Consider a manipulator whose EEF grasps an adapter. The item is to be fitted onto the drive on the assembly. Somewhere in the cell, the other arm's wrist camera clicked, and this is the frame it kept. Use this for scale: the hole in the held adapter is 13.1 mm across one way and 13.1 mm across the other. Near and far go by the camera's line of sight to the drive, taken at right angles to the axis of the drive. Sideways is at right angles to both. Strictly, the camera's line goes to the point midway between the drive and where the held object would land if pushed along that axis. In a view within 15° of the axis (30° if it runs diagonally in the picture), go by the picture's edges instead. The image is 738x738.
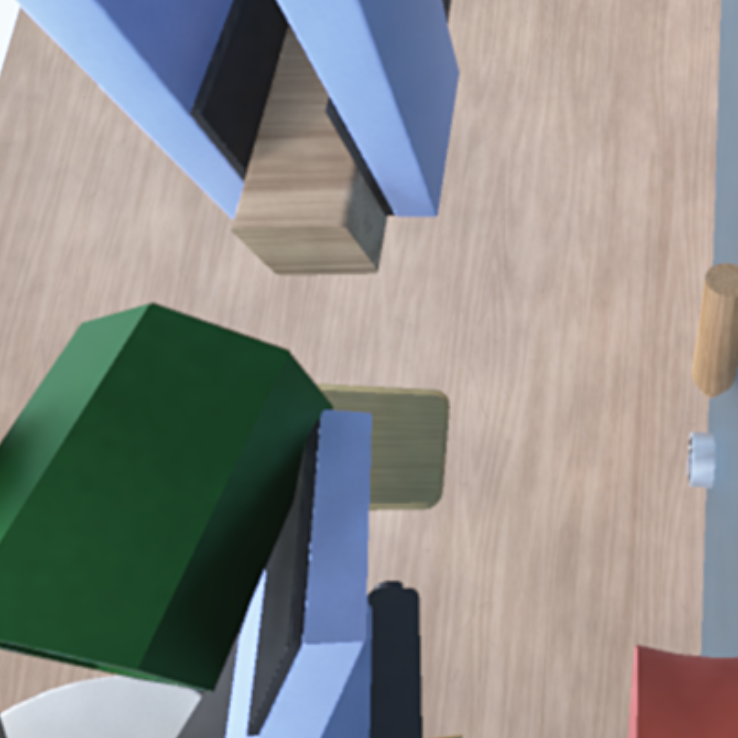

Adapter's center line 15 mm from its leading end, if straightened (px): (174, 514)

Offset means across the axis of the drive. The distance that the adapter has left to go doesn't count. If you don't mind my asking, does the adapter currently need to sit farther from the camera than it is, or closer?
closer

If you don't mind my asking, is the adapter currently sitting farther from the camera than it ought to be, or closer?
farther
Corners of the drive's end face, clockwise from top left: (227, 227), (344, 225), (380, 273), (277, 275)
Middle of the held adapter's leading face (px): (214, 364)
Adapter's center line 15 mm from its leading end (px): (137, 507)

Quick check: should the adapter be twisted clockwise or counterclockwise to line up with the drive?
clockwise

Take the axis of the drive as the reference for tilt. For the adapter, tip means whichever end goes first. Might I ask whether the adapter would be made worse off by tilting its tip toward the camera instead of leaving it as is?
No

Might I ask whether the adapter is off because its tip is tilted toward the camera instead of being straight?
No
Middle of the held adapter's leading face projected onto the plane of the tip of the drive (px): (244, 254)

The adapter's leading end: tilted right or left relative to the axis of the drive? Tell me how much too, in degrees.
12° right

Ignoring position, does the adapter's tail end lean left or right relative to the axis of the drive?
Left
